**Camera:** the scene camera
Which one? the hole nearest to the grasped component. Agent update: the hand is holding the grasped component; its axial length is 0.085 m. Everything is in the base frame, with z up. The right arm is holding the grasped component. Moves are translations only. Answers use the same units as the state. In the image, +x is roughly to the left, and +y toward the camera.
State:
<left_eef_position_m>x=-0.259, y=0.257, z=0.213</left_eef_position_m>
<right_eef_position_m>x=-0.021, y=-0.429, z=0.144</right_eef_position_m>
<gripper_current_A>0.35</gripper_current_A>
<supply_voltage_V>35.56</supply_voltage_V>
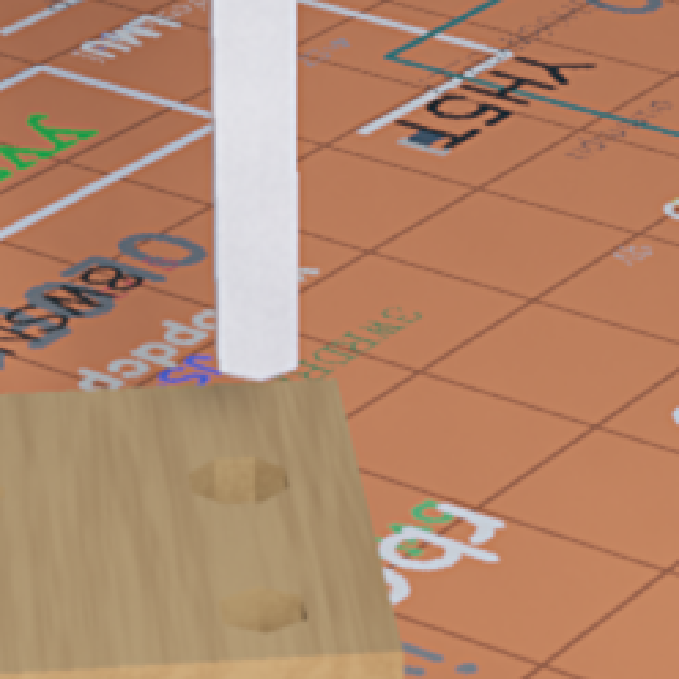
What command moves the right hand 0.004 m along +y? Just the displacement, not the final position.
x=0.000, y=0.004, z=0.000
